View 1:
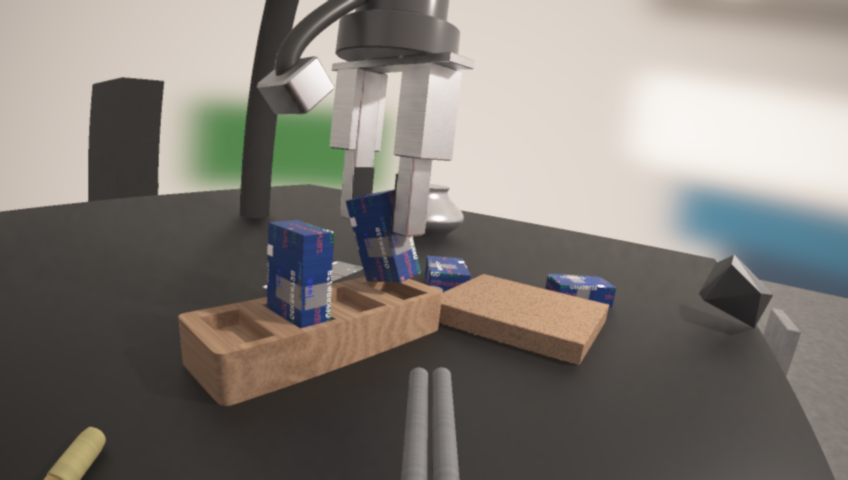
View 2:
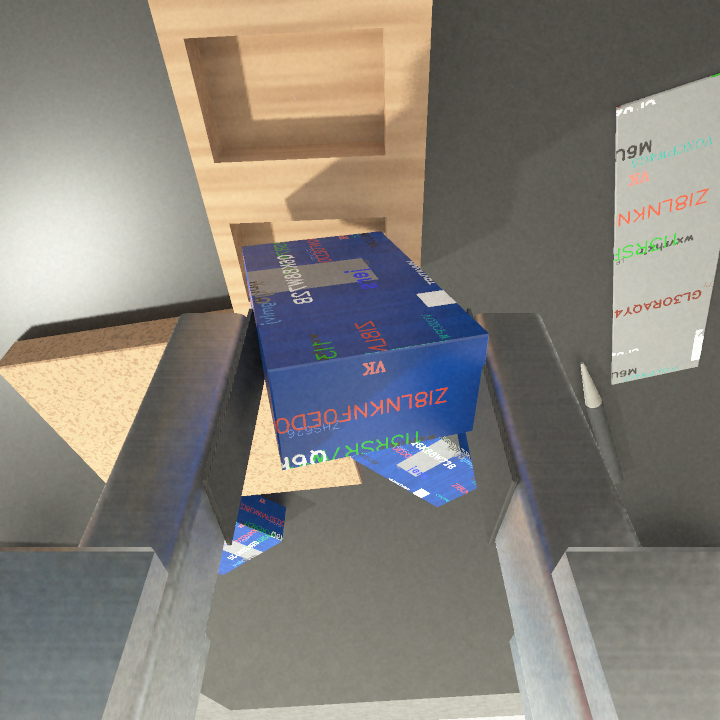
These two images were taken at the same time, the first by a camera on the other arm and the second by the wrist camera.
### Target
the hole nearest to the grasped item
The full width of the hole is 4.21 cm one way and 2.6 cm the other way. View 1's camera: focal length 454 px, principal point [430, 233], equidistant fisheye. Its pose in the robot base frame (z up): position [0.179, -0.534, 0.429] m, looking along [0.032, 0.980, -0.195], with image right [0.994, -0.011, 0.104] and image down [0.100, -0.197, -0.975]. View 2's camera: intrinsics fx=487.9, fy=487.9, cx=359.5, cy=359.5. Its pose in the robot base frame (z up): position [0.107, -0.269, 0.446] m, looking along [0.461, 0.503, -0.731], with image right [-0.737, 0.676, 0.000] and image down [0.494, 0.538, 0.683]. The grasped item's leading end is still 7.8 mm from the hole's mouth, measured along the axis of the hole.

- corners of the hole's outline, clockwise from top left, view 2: [229, 223], [386, 217], [386, 296], [248, 302]
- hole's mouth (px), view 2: [312, 262]
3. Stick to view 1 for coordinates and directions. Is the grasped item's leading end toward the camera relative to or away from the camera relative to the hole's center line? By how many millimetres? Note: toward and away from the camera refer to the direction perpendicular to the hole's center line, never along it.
away, 0.5 mm
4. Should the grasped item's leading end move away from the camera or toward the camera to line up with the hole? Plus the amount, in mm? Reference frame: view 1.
toward, 0.5 mm
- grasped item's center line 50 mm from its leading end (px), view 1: [376, 209]
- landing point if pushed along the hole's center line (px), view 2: [317, 260]
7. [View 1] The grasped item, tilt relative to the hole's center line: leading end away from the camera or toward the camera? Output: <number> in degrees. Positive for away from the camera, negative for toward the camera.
-2.7
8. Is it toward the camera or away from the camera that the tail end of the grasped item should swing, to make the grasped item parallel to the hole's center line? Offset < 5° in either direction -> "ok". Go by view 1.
ok
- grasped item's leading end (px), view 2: [315, 275]
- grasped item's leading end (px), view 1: [393, 277]
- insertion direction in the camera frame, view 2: [0.00, -0.68, 0.73]
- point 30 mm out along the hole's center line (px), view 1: [398, 247]
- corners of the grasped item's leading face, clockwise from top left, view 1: [366, 281], [386, 272], [421, 272], [400, 282]
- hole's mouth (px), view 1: [394, 288]
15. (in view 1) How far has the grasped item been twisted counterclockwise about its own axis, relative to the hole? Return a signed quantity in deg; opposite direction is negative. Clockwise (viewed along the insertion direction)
-2.6
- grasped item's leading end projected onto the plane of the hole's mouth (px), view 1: [392, 287]
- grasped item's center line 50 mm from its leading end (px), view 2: [366, 370]
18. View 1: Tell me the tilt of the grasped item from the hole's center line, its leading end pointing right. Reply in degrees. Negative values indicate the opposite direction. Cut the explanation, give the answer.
19.1
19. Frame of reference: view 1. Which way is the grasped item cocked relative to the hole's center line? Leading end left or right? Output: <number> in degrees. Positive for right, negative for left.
19.1
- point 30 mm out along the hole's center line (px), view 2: [303, 329]
